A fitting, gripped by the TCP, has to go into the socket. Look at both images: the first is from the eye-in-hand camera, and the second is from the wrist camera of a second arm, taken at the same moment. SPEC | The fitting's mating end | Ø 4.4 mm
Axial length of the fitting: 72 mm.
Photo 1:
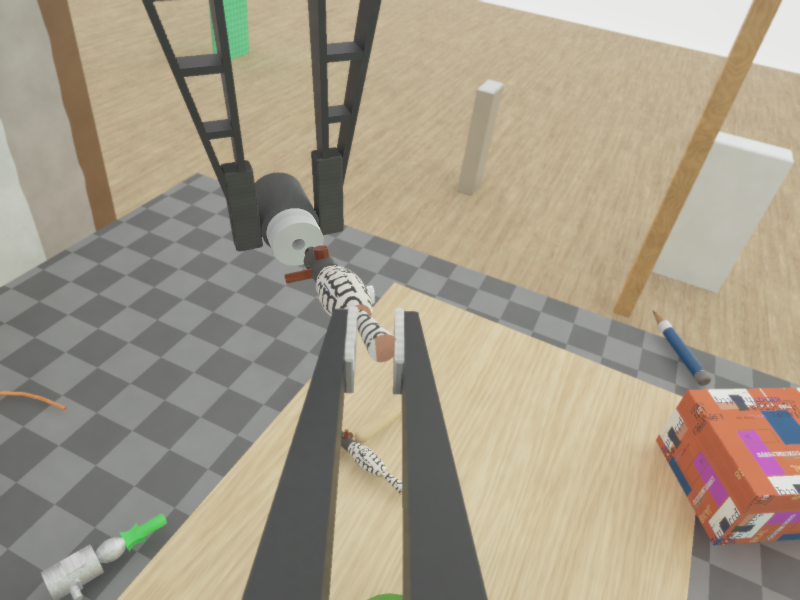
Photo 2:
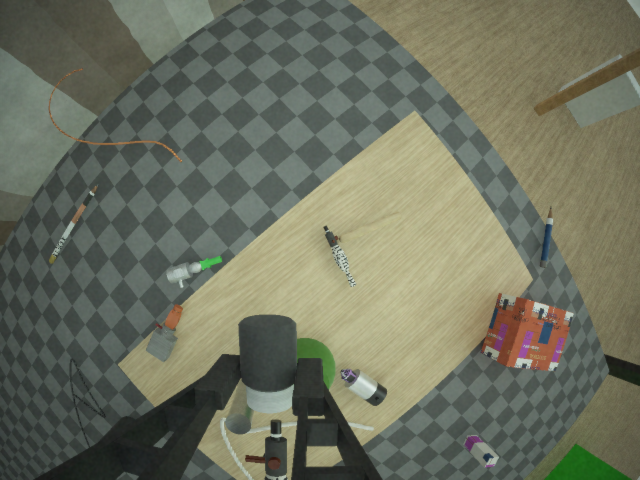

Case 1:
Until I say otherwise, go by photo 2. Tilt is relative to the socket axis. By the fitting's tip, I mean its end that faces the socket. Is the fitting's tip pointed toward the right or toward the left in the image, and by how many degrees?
Toward the right, 3°
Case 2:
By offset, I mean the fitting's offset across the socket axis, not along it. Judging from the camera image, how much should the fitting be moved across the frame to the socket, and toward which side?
2 mm toward the left
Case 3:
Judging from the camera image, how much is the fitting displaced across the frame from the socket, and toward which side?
2 mm toward the right
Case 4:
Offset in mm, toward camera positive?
2 mm
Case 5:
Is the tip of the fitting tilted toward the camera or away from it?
away
